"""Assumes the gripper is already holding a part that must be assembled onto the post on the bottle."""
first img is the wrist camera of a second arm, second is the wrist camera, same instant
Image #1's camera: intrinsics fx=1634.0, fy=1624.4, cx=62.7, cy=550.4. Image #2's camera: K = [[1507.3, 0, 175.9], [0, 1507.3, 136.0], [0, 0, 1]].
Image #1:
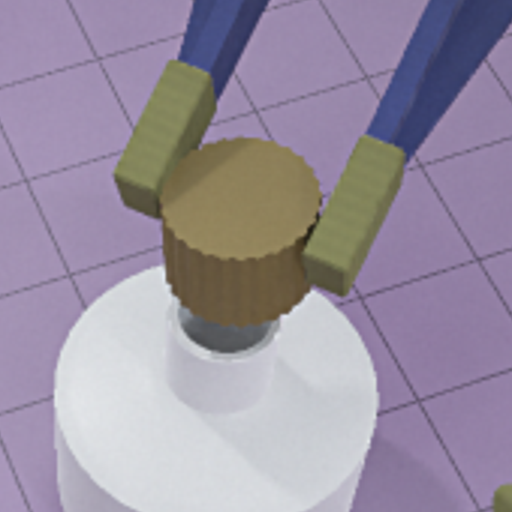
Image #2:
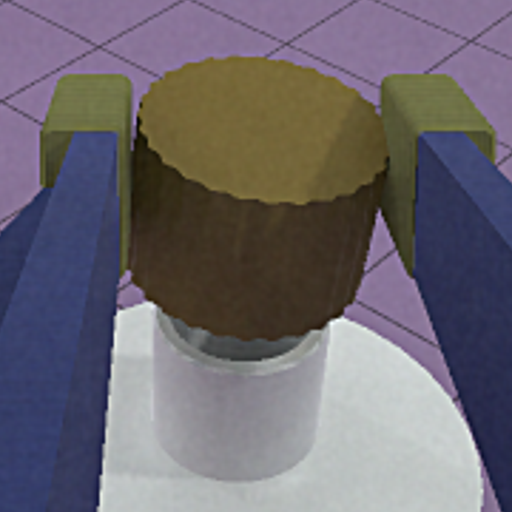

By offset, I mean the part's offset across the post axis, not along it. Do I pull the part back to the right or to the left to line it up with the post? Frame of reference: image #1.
left
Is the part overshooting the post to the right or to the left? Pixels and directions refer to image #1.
right
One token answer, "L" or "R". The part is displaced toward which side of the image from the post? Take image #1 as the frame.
R
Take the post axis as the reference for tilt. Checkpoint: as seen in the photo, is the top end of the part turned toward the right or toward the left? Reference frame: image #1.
left
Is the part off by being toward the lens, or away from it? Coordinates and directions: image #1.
Away from the lens, 2.8 mm.
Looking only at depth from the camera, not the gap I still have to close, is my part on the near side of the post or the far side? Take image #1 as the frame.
It's on the far side.
